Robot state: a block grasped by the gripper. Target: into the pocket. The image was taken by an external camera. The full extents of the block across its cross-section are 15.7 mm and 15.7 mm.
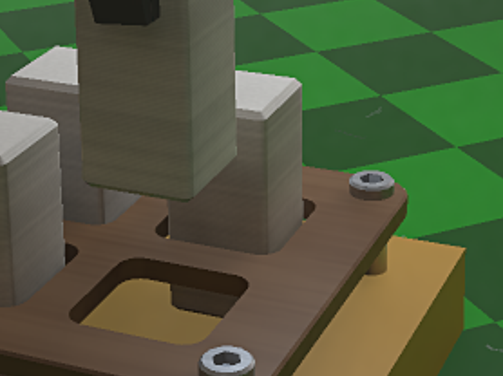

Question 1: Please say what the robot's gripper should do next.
It's lined up and straight, so slide it straight in.
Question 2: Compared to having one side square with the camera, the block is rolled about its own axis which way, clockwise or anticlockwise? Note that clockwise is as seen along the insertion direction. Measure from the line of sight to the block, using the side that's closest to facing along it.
Clockwise
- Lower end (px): [161, 173]
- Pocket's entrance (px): [160, 298]
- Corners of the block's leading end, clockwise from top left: [90, 186], [137, 146], [229, 161], [187, 202]
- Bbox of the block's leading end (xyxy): [90, 146, 229, 202]
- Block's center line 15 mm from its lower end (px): [157, 65]
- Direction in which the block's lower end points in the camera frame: [0.02, 0.96, 0.27]
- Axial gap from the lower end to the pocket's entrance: 17.8 mm
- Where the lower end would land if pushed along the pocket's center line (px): [165, 296]
